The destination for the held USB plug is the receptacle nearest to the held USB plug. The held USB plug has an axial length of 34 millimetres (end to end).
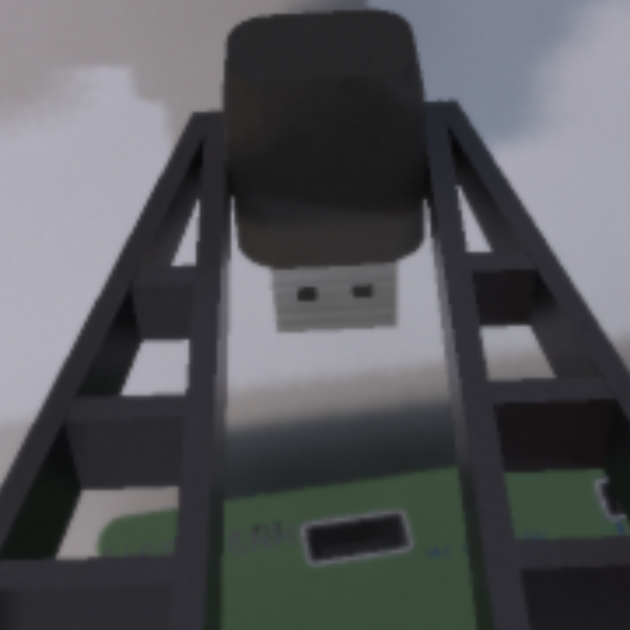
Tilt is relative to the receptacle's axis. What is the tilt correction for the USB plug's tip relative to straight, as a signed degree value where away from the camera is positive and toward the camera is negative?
+2°
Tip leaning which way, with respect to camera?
Toward the camera.
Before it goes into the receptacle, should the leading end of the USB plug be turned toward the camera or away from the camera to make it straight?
away
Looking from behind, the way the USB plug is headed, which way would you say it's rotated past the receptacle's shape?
Clockwise.
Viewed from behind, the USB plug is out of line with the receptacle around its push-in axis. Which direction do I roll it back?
Counterclockwise
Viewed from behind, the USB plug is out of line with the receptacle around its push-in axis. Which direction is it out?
Clockwise
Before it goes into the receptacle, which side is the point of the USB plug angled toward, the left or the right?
It's angled toward the right.
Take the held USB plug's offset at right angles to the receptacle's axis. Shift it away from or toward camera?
Away
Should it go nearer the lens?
No
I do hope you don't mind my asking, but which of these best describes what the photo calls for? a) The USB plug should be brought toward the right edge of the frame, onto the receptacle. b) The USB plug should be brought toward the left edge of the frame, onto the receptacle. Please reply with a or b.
a
